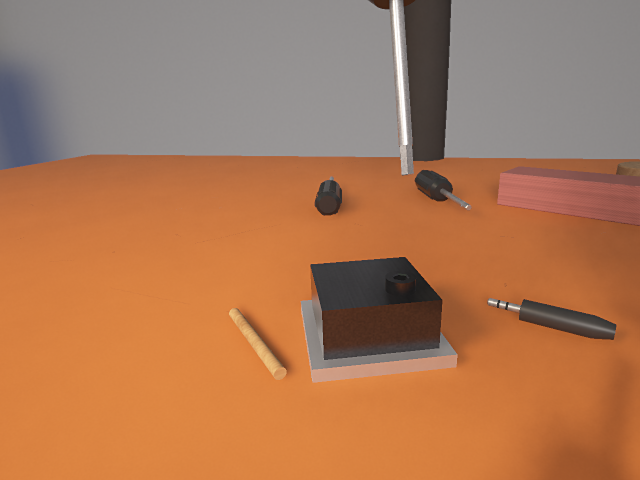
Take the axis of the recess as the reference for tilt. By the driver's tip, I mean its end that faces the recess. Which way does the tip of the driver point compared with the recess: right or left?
Right
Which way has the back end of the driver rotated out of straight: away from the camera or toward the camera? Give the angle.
Away from the camera, 13°
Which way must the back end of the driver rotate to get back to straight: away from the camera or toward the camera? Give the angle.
Toward the camera, 13°
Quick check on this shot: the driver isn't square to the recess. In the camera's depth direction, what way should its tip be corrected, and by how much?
Away from the camera, 13°
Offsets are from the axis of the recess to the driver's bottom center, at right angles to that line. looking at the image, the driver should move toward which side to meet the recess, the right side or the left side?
the left side
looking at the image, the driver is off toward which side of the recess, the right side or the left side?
the right side
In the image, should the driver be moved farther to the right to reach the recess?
No
